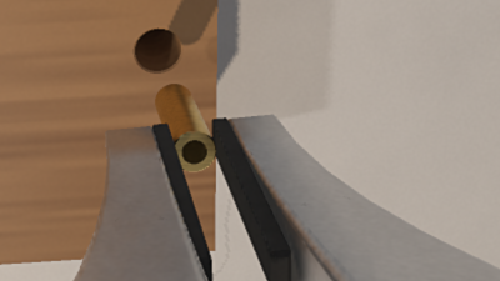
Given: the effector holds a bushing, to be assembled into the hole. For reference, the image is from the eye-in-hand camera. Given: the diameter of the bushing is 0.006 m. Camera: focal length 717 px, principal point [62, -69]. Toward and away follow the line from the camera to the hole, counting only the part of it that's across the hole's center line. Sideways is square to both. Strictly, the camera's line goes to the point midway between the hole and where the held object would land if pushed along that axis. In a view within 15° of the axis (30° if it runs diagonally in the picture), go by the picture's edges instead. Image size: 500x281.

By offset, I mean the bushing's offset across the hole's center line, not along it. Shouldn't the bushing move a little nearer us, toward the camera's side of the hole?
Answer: Yes
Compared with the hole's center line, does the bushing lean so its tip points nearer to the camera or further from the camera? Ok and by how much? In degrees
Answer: Further, 5°
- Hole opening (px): [158, 50]
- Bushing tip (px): [173, 101]
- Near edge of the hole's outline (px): [151, 30]
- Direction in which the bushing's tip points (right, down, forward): [-0.02, -0.18, 0.98]
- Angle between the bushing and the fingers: 5°
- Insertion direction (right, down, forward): [-0.03, -0.27, 0.96]
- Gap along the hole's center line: 1.12 cm
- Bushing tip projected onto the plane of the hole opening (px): [162, 69]
